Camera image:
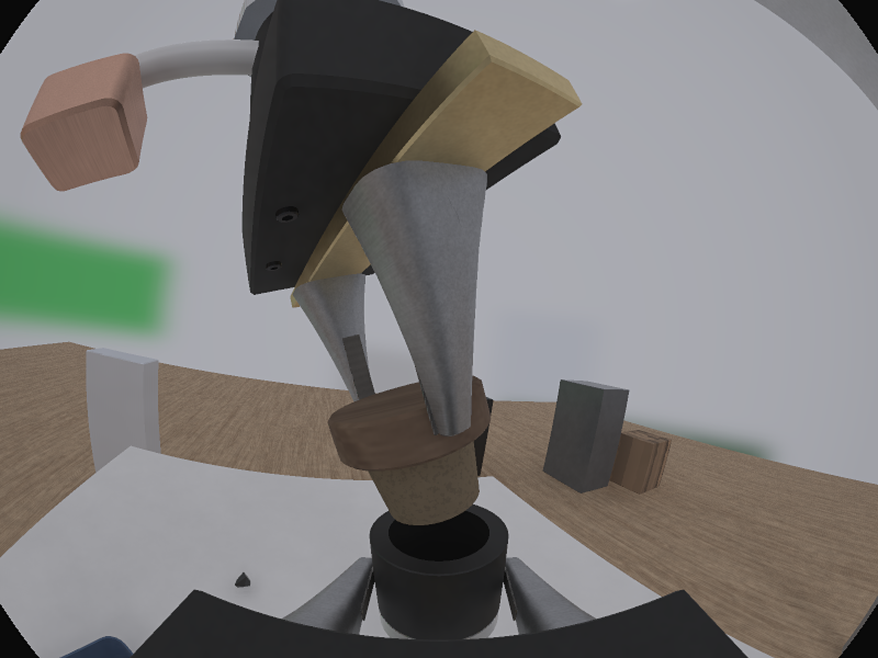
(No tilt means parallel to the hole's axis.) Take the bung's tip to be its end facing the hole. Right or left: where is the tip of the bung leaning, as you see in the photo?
right

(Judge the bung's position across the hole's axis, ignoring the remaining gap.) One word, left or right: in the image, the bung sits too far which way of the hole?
left

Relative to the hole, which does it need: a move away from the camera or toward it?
away

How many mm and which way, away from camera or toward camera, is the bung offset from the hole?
2 mm toward the camera.
